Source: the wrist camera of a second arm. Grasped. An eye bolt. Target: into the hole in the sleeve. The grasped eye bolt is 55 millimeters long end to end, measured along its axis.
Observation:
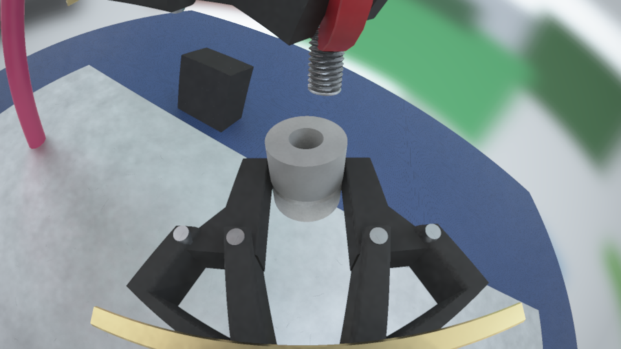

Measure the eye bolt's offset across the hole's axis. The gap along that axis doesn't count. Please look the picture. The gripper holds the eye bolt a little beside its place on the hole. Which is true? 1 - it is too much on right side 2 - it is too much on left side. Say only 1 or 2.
1

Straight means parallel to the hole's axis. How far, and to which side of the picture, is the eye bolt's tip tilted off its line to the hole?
1.6° to the left

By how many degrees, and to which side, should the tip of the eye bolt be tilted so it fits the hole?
1.6° to the right

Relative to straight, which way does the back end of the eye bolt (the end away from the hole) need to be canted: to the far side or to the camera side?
Camera side

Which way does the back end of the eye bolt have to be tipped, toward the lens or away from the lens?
Toward the lens

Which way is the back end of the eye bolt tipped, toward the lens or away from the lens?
Away from the lens

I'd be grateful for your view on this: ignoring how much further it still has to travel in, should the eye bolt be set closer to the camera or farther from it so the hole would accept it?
closer
